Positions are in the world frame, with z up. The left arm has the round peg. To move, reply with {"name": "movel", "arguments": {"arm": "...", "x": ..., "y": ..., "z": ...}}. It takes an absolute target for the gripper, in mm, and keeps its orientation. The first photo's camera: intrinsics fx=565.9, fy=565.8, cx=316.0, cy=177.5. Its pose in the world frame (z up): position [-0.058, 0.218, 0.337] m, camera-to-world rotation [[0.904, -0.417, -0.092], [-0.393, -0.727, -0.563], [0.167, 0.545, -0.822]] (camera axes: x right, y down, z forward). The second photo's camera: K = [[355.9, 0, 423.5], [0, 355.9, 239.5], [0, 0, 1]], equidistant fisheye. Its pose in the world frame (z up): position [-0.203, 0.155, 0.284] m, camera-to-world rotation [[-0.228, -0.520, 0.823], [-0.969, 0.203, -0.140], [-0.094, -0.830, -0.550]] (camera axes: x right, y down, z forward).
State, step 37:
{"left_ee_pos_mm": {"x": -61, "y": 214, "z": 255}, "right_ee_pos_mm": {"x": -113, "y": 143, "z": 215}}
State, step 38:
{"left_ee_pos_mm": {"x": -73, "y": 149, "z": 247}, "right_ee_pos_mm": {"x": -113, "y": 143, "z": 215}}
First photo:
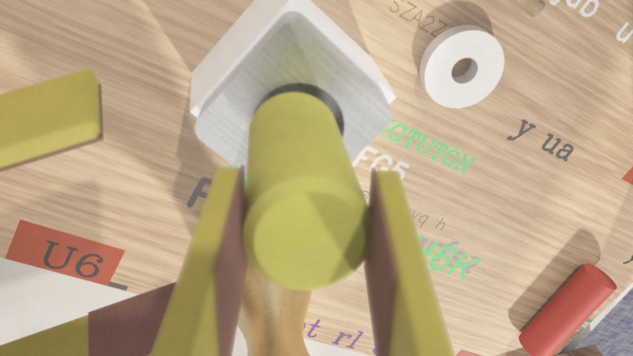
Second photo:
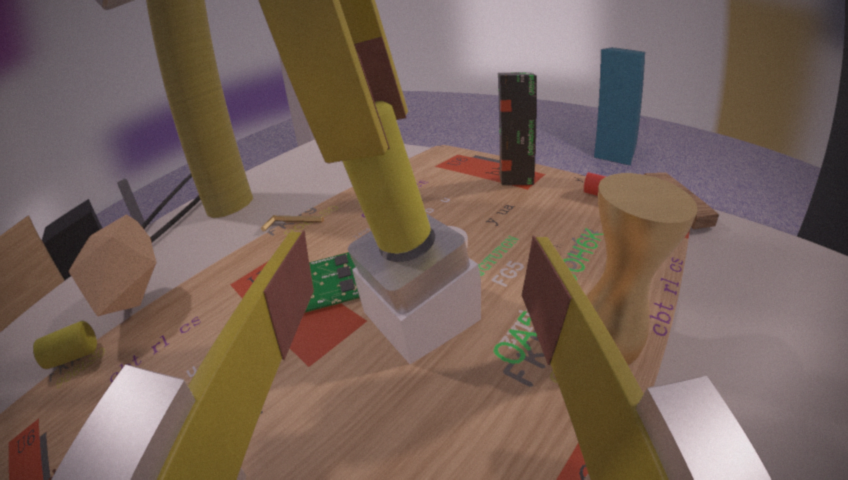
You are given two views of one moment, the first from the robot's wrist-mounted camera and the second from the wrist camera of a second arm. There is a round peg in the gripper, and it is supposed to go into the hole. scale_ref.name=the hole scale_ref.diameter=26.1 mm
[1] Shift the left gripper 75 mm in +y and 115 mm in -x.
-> {"name": "movel", "arguments": {"arm": "left", "x": -188, "y": 224, "z": 247}}

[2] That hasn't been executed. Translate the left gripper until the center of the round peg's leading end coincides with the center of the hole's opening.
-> {"name": "movel", "arguments": {"arm": "left", "x": -71, "y": 148, "z": 244}}
